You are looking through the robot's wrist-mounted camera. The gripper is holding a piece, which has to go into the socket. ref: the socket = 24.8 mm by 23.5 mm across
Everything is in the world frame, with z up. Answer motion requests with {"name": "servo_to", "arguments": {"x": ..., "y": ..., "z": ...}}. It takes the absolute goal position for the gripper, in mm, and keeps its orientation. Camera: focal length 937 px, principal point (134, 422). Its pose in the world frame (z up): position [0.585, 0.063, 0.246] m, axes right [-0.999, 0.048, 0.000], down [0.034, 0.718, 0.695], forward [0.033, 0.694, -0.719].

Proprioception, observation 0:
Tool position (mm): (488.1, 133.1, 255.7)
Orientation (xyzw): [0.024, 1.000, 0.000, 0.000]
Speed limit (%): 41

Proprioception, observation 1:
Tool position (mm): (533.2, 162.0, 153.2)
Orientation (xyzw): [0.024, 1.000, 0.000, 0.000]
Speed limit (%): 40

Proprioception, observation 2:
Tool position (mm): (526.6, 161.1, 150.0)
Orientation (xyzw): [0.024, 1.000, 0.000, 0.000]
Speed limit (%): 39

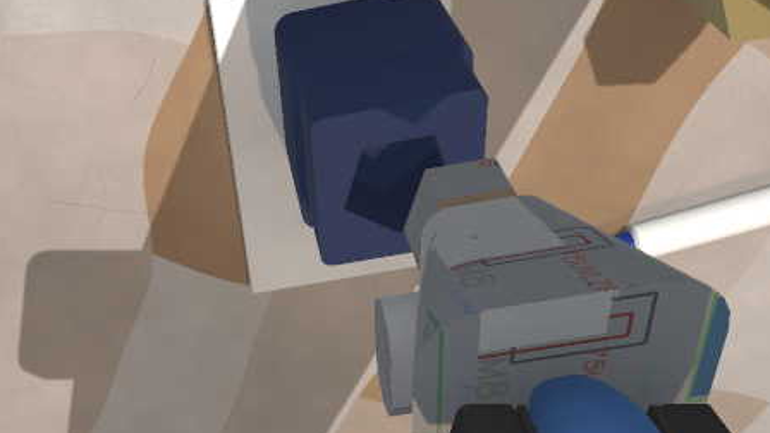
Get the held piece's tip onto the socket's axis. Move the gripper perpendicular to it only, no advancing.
{"name": "servo_to", "arguments": {"x": 531.3, "y": 171.4, "z": 150.0}}
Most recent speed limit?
39%
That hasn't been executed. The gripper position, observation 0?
(488.1, 133.1, 255.7)
